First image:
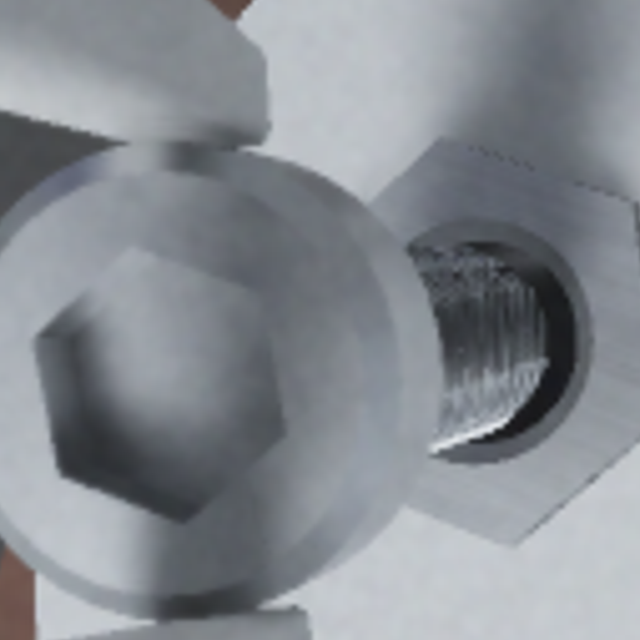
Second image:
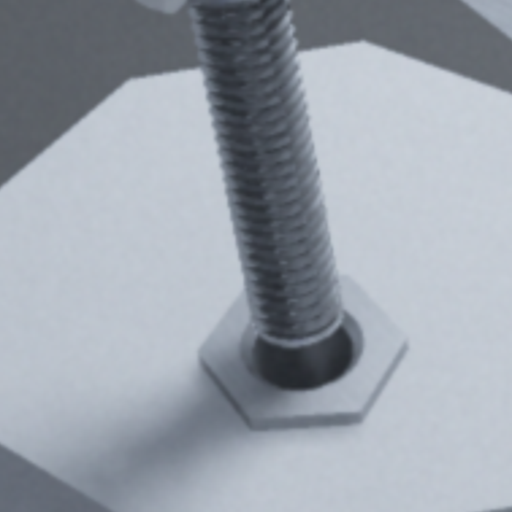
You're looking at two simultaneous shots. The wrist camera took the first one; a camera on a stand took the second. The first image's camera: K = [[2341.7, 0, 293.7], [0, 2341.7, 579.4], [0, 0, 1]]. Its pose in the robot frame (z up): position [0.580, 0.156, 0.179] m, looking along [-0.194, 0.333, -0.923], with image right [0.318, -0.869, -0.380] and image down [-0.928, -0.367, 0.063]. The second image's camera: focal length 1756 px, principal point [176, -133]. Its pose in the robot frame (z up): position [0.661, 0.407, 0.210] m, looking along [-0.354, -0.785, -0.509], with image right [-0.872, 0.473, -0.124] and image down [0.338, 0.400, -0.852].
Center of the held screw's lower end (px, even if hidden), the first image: [456, 342]
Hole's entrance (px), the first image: [473, 342]
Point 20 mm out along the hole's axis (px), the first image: [394, 334]
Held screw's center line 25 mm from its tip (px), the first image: [391, 352]
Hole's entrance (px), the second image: [301, 343]
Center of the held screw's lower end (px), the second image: [298, 318]
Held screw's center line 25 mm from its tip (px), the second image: [274, 194]
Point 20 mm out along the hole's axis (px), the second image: [291, 256]
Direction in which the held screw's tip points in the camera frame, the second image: [0.18, 0.90, 0.39]
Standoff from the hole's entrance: 5.7 mm
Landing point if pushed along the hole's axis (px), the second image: [300, 341]
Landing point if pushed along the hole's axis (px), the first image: [477, 344]
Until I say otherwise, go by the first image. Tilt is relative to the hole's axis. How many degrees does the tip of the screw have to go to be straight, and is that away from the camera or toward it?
8°, toward the camera
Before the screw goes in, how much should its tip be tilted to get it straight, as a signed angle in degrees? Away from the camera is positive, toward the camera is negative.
-8°
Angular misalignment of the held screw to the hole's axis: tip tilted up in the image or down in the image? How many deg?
Up, 3 deg
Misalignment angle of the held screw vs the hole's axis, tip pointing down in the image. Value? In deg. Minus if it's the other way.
-3
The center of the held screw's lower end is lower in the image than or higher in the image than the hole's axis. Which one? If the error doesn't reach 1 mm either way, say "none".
none
